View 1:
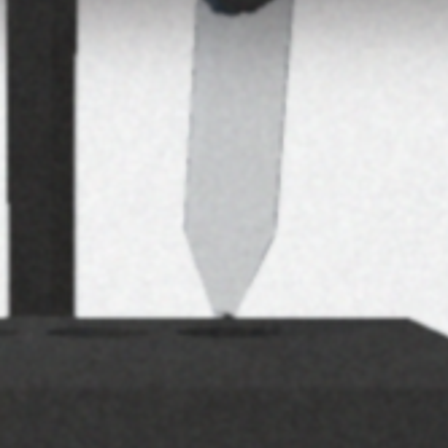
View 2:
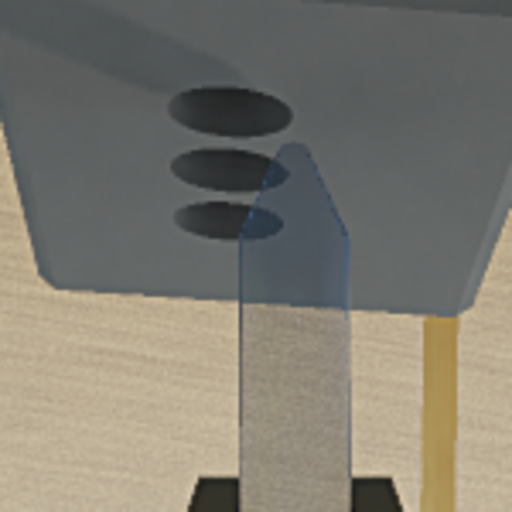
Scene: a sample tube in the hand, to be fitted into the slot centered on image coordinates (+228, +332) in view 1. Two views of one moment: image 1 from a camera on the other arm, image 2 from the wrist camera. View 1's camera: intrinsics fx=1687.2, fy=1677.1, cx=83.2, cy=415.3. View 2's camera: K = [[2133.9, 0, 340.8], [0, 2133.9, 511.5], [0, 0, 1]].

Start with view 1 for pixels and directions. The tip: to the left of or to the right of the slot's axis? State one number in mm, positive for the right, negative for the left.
-0.4
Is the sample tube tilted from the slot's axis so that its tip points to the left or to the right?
Left
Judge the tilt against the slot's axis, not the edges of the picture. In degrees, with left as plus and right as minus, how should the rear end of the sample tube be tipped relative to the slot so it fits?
+3°
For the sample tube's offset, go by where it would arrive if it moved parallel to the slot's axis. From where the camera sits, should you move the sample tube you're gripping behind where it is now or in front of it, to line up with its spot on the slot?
Behind
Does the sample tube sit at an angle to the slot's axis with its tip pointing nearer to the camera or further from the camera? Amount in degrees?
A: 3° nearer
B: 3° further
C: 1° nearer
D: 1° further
B
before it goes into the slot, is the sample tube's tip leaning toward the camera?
no
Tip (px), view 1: [224, 314]
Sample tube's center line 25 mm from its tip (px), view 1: [243, 27]
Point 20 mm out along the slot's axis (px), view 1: [230, 112]
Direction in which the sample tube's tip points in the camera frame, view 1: [-0.05, 0.98, 0.21]
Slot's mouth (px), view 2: [230, 112]
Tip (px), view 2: [293, 148]
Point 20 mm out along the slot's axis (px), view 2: [212, 365]
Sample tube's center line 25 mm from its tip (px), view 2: [295, 462]
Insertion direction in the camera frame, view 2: [0.05, -0.97, 0.22]
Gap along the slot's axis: 2.1 mm
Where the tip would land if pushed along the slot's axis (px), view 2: [295, 121]
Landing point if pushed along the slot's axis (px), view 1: [223, 338]
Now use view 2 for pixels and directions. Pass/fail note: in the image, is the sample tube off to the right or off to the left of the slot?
Off to the right
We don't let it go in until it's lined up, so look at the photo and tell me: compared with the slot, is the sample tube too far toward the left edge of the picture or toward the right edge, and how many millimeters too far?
Toward the right edge, 5.0 mm
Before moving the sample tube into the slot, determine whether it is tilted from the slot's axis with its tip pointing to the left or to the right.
Left
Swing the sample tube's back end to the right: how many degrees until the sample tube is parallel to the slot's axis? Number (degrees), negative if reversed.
-3
